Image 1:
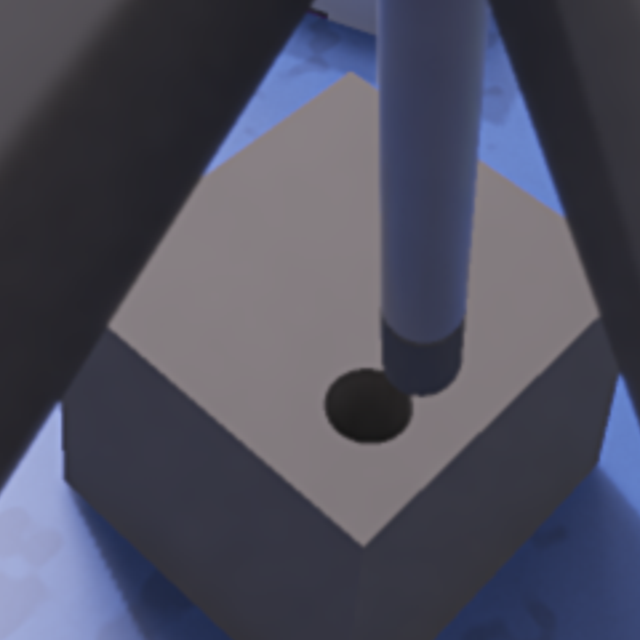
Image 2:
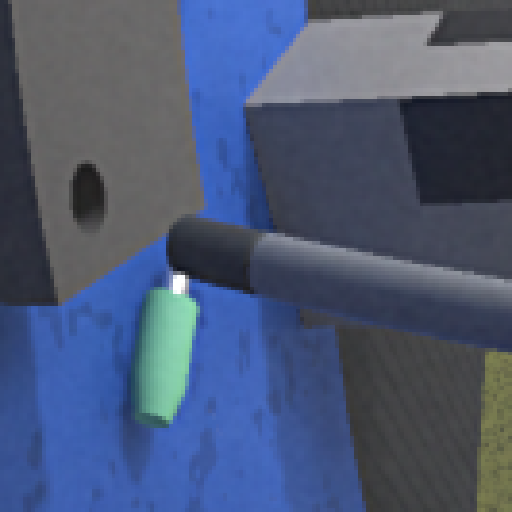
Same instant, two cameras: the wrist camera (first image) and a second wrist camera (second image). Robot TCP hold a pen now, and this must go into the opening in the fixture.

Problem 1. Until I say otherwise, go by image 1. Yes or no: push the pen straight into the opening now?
No. Tilt the pen's back end 3 degrees right and 17 degrees away from the camera, pivoting on its leading end. Shift the pen 4.5 mm left and 3.4 mm away from the camera. Then slide it straight in.
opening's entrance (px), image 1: [368, 405]
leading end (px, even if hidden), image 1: [421, 360]
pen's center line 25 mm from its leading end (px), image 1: [425, 244]
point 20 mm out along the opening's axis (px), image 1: [384, 270]
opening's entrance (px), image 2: [88, 198]
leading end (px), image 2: [179, 243]
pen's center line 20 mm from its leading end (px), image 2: [313, 276]
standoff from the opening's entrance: 12.2 mm
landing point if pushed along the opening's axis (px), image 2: [96, 244]
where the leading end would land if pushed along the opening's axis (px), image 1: [410, 441]
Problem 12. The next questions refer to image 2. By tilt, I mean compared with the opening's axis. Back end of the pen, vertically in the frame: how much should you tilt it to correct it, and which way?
11°, up
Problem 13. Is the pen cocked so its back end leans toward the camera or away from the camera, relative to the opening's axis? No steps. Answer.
toward
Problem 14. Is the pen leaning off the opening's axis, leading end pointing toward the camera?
no
